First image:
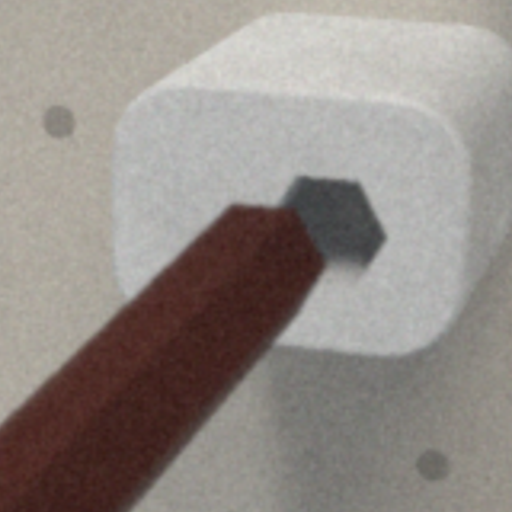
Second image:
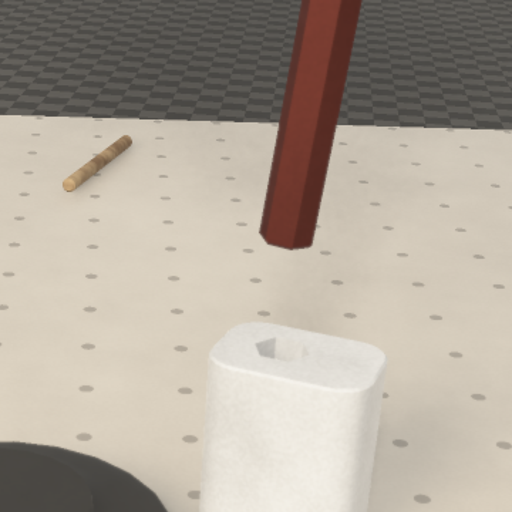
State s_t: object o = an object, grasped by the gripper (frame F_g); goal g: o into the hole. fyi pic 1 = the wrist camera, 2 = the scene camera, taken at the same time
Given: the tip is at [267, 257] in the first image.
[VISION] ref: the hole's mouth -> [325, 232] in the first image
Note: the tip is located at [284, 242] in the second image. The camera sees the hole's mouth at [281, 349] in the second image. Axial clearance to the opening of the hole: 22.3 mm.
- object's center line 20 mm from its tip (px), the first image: [175, 355]
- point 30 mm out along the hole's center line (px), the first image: [237, 331]
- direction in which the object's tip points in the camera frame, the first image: [0.32, -0.42, 0.85]
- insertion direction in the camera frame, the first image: [0.24, -0.34, 0.91]
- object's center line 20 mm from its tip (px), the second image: [306, 130]
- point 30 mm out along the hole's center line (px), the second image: [296, 195]
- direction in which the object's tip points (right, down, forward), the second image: [-0.14, 0.89, 0.42]
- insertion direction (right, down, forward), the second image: [-0.04, 0.88, 0.48]
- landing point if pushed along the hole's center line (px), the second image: [274, 356]
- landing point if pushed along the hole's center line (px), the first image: [329, 191]
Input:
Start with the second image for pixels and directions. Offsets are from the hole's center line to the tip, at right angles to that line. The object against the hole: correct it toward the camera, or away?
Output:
away
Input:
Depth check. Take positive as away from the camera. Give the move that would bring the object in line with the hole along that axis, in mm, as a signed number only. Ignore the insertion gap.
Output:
+3.4
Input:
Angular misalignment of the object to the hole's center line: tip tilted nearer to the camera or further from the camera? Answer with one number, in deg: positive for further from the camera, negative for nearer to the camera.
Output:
-4
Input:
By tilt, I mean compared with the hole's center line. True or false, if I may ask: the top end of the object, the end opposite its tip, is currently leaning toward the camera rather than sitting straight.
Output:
False
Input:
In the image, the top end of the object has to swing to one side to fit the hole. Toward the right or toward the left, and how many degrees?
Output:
Toward the left, 6°
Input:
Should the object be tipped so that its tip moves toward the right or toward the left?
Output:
Its tip should move toward the right.
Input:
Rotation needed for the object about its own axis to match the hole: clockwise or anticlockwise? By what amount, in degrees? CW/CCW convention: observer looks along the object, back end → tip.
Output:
2° clockwise
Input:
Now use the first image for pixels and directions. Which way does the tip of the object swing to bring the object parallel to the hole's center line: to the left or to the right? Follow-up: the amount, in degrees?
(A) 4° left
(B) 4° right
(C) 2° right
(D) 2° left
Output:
A
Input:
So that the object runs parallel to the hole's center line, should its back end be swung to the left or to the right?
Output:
right
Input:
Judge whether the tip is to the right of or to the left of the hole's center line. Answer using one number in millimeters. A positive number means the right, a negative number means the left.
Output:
0.4
